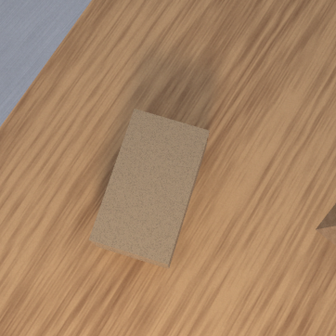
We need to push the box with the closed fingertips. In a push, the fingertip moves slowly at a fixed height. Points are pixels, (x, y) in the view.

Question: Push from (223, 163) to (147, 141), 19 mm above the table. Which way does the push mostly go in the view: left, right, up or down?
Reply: left

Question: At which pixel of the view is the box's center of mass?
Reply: (151, 190)

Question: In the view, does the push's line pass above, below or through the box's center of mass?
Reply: Above it

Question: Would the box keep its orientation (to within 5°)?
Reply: No
